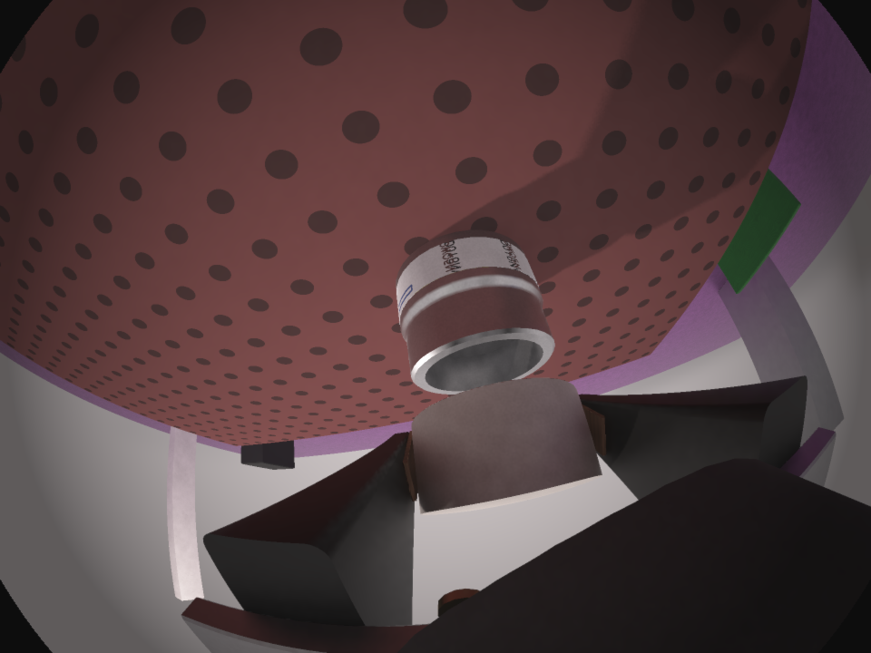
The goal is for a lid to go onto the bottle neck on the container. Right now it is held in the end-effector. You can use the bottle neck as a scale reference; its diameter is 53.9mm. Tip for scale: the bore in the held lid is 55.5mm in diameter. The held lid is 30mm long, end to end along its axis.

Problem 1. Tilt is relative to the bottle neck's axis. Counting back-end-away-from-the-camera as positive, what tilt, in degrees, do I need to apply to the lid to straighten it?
6 degrees
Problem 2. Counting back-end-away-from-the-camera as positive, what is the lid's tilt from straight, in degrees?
-6 degrees
